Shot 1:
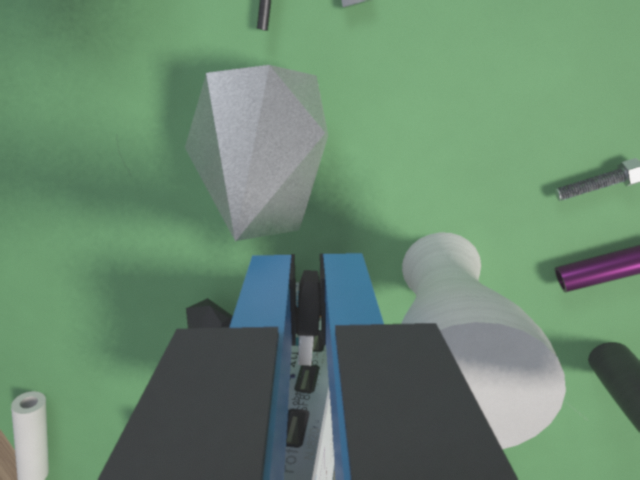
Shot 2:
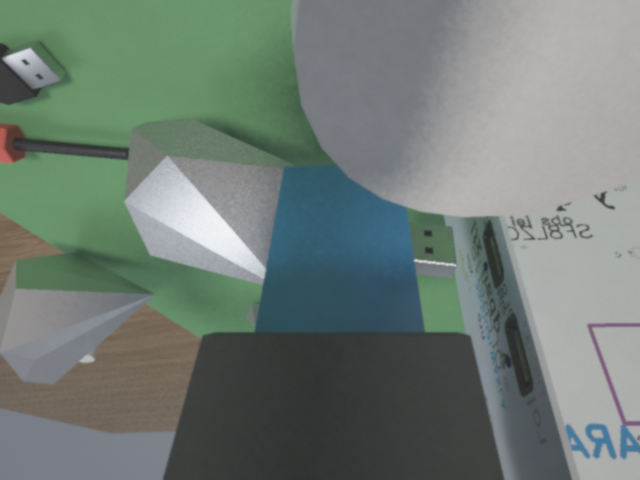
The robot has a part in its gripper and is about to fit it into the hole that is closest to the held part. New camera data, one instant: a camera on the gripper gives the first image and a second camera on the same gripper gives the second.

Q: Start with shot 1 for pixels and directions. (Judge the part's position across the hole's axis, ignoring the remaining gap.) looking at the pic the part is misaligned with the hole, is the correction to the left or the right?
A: to the right
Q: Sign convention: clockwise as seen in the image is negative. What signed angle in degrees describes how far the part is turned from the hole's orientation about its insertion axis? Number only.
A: 10.0
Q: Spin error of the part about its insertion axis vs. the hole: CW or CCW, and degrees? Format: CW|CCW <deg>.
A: CCW 10.0
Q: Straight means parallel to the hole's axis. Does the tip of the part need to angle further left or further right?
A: Further right
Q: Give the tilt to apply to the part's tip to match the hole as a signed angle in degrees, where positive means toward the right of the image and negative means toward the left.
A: +5.6°
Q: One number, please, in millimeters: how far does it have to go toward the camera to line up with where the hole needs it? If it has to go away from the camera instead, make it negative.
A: +1.7 mm
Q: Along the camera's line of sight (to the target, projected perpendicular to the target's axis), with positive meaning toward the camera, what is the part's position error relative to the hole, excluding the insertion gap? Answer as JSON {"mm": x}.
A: {"mm": -1.7}
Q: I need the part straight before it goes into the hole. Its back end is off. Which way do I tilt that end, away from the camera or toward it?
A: Toward the camera.
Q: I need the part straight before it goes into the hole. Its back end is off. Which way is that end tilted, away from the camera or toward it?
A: Away from the camera.
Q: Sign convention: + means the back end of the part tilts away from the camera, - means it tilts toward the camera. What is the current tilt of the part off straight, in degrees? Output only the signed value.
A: +5.9
